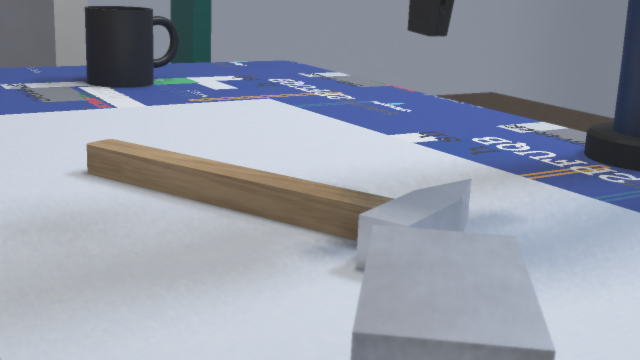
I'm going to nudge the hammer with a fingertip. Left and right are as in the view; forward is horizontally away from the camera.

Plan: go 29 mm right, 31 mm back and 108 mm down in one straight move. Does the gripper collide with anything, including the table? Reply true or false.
true
